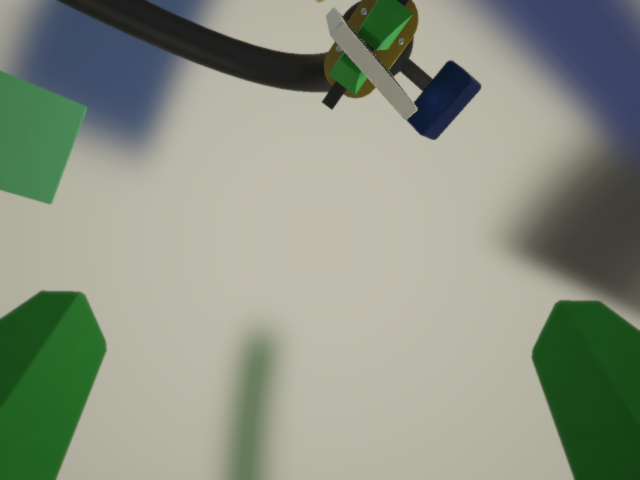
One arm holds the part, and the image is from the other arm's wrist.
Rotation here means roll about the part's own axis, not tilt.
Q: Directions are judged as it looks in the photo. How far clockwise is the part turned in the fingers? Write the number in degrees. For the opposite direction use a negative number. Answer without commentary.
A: 12
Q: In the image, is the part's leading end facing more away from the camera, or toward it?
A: toward
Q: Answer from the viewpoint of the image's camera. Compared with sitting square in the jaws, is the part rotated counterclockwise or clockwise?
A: clockwise
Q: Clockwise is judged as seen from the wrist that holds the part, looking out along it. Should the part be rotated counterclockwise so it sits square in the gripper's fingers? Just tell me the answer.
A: no
